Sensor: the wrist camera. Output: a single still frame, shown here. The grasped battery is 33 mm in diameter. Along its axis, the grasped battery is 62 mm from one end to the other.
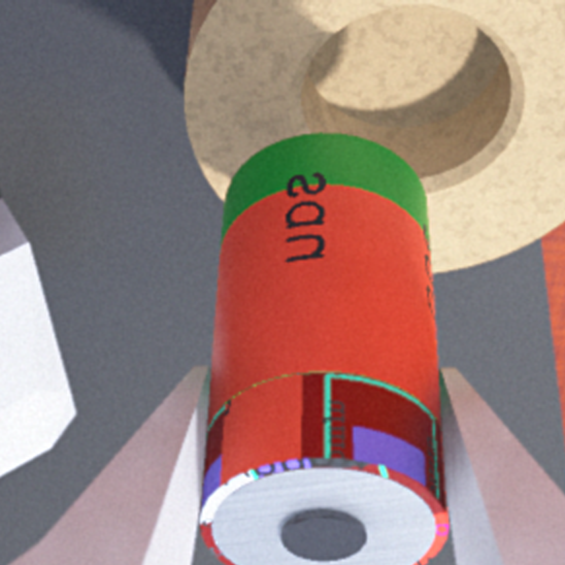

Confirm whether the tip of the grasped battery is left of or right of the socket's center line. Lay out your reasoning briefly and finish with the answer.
Tip at (325,211), socket at (406,107)
Gap along the axis ≈ 17.0 mm
Pushed straight in, it lands at (326,142)
Its miss has a component of 81.0 px left
Scale that way ≈ 5.98 px/mm
Offset = 81.0 / 5.98 = 13.5 mm
So: left

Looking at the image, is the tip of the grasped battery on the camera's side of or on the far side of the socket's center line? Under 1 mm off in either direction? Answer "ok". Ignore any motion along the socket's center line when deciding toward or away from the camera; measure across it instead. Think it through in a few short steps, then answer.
Tip at (325,211), socket at (406,107)
Gap along the axis ≈ 17.0 mm
Pushed straight in, it lands at (326,142)
Its miss has a component of 32.1 px away from the camera
Scale that way ≈ 4.79 px/mm
Offset = 32.1 / 4.79 = 6.7 mm
So: far side

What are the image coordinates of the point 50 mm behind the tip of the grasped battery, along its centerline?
(324,464)

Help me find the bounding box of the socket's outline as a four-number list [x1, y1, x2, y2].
[301, 15, 512, 187]

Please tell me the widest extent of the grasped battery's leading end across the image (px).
203 px

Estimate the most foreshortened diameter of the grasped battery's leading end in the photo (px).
151 px

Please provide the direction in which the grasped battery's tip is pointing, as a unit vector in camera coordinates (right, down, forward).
[0.00, -0.81, 0.58]
